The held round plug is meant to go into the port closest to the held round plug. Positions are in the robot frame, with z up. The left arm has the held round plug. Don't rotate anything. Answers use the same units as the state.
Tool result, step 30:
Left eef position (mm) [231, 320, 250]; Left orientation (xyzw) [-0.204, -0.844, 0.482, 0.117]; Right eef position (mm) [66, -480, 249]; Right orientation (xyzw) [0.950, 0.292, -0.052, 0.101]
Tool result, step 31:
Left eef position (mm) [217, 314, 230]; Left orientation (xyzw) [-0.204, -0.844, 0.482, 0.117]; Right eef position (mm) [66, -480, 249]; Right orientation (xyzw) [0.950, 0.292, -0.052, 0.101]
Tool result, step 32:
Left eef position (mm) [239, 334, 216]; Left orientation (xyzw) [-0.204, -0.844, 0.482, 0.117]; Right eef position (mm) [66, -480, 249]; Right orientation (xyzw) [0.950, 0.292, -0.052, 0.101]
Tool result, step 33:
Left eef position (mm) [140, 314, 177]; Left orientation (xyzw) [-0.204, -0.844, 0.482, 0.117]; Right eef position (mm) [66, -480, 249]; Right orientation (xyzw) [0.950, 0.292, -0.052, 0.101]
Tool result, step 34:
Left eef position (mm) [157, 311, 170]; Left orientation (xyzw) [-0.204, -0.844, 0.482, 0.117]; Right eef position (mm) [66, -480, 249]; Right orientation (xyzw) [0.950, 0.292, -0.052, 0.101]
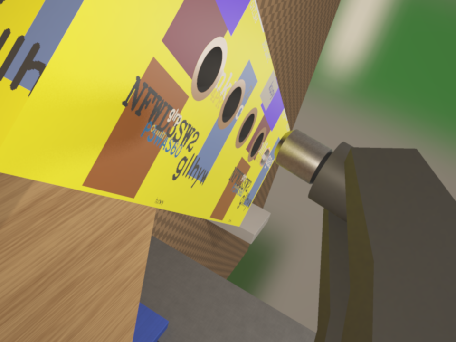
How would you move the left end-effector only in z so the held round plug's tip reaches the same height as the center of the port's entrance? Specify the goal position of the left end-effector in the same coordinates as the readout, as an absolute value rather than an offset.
[157, 311, 151]

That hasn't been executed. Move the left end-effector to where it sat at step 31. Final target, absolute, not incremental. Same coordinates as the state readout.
[217, 314, 230]

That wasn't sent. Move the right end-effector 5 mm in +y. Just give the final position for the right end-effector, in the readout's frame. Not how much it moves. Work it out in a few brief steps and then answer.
Now at [66, -480, 249]
Move by [0, 5, 0]
x: 66 + 0 = 66
y: -480 + 5 = -475
z: 249 + 0 = 249
Answer: [66, -475, 249]
